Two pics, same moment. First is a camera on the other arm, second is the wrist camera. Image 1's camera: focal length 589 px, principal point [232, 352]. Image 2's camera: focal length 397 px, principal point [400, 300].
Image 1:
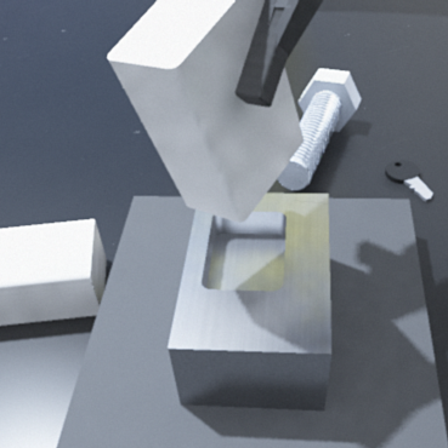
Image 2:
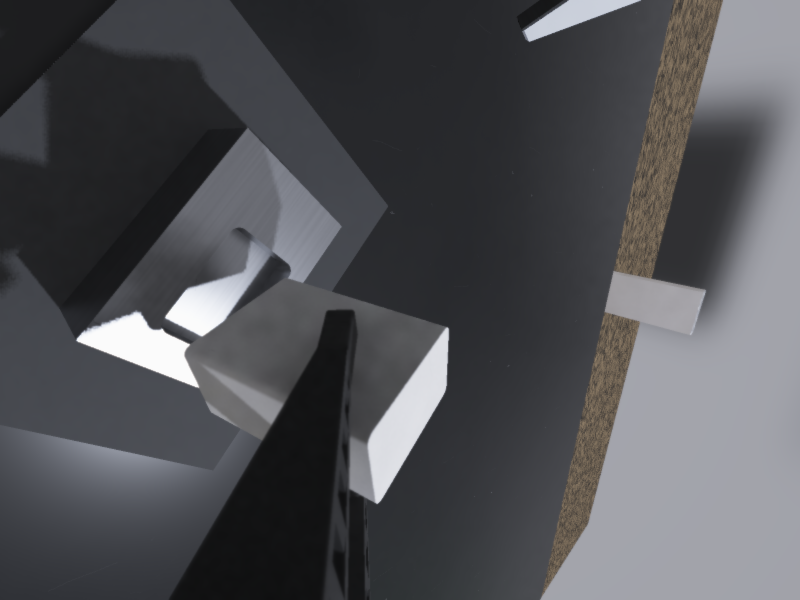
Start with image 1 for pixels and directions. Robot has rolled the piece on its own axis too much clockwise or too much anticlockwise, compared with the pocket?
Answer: clockwise
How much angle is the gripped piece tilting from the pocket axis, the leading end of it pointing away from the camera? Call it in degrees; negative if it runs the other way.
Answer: 7
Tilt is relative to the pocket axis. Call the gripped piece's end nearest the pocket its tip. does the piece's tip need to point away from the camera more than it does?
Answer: no
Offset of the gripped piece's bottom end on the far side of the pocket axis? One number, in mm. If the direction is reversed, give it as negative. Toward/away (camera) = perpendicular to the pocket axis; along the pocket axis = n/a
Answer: 9.1
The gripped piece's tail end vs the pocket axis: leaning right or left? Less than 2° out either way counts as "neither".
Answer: Left
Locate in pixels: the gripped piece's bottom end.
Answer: [245, 172]
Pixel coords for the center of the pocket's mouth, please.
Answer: [245, 248]
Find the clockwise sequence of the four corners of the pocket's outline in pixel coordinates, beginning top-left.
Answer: [213, 211], [286, 212], [283, 291], [199, 289]
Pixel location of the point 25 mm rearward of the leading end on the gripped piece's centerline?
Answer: [222, 113]
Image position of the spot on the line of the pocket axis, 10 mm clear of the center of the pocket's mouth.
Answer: [244, 227]
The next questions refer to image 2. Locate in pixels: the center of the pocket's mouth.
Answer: [232, 295]
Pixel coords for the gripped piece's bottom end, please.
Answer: [252, 341]
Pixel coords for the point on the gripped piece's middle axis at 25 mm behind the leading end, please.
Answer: [314, 367]
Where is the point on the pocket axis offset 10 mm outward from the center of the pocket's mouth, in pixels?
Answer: [245, 303]
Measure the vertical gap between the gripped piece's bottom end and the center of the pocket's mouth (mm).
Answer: 27.3
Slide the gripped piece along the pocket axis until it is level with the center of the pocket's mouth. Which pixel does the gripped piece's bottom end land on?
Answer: [217, 316]
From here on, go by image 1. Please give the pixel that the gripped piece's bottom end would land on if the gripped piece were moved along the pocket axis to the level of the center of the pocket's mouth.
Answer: [247, 232]
